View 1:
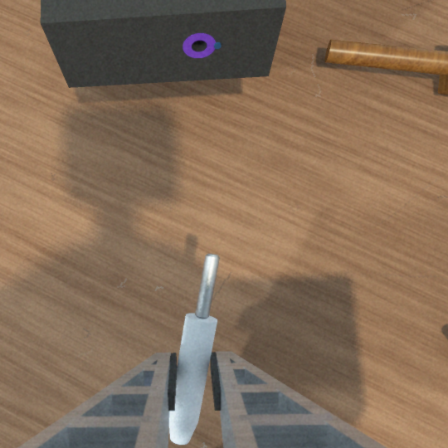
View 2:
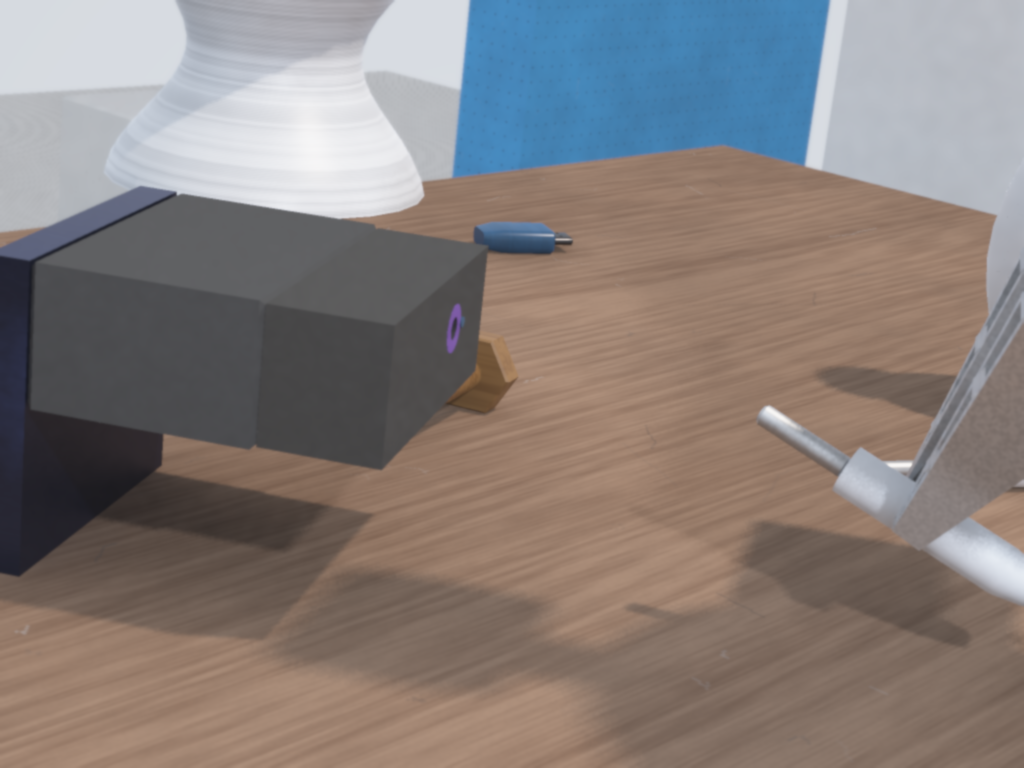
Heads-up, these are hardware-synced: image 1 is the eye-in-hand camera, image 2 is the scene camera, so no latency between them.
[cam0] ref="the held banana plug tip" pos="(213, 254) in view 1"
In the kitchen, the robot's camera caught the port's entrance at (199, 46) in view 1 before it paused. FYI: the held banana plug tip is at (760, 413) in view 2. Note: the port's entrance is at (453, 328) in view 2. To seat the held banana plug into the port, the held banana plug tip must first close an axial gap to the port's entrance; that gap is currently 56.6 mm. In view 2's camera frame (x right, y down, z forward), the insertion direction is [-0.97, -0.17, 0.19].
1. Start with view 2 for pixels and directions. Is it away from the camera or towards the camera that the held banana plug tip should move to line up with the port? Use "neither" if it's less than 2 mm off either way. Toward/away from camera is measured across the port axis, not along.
Towards
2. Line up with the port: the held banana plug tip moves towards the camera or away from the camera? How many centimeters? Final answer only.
Towards, 0.41 cm
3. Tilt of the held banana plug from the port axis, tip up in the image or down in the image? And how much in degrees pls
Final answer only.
Up, 23.2°
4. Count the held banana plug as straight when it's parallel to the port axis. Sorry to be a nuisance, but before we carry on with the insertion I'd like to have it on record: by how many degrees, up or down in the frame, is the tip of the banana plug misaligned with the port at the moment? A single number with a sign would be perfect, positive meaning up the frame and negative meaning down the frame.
+23.2°
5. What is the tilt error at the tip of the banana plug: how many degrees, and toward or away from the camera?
4.8° away from the camera
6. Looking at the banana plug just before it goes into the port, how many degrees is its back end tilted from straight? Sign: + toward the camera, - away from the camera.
+4.8°
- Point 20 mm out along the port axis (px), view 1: (201, 114)
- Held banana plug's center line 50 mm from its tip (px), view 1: (183, 419)
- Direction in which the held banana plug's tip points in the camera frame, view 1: [0.15, -0.96, -0.25]
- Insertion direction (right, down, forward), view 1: [-0.02, -0.99, 0.12]
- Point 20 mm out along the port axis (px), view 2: (561, 346)
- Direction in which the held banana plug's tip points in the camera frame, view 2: [-0.80, -0.54, 0.25]
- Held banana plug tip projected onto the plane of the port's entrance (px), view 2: (453, 359)
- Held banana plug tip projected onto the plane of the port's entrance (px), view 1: (206, 62)
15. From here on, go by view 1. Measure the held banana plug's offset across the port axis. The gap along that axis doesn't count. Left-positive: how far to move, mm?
2.0 mm
